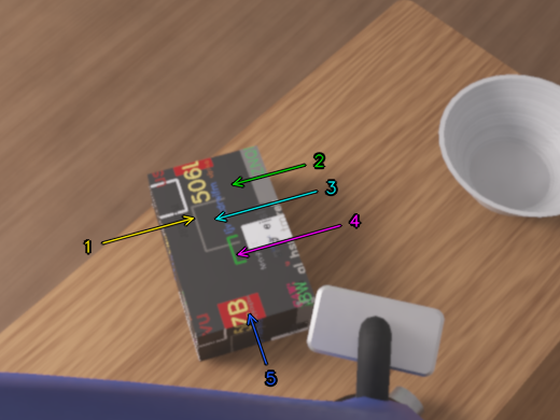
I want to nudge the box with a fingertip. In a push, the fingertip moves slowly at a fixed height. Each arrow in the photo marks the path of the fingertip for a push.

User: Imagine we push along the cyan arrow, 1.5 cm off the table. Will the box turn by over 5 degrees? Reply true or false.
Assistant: true

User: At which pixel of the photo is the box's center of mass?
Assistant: (229, 250)

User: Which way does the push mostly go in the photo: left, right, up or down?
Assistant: left
